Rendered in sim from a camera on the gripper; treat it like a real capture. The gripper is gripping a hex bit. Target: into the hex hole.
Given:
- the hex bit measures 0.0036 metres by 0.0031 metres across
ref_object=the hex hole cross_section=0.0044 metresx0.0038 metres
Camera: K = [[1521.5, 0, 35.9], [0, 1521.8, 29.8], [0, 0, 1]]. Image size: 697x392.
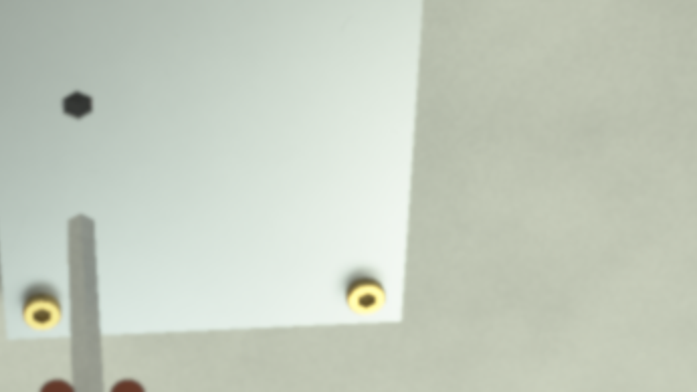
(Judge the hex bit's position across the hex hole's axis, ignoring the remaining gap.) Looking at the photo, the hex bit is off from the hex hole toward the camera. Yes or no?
Yes
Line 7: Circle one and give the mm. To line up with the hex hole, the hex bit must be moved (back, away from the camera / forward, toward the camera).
Back, away from the camera, 4.9 mm
